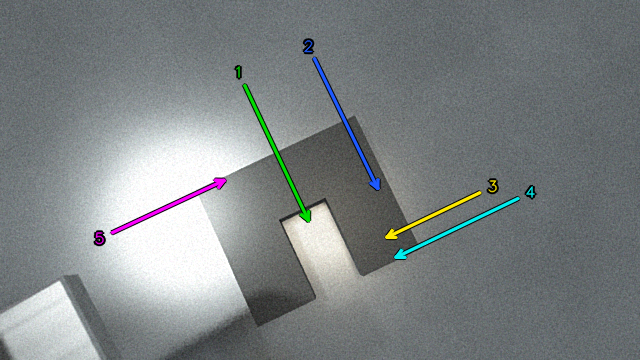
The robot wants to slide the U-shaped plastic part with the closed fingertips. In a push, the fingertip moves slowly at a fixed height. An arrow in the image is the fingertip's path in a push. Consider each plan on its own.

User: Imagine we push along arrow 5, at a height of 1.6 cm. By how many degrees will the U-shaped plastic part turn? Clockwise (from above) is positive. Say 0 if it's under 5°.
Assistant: 13

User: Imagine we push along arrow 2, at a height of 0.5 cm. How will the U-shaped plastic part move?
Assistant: It slides, and turns clockwise by about 40° (seen from above).

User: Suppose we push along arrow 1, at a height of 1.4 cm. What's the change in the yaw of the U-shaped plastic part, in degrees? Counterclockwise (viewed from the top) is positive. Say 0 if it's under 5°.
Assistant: 0
